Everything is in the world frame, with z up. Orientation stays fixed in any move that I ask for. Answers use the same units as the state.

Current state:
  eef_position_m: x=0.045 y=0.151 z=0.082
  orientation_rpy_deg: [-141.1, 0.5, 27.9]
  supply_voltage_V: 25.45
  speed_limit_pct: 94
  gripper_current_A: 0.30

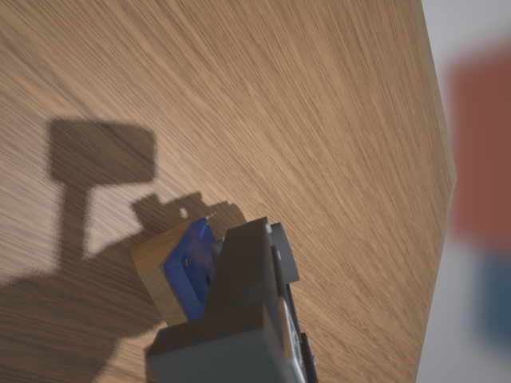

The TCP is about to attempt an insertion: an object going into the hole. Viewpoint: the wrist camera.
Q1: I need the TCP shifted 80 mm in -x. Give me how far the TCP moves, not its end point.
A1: x=-0.080 y=0.000 z=0.000
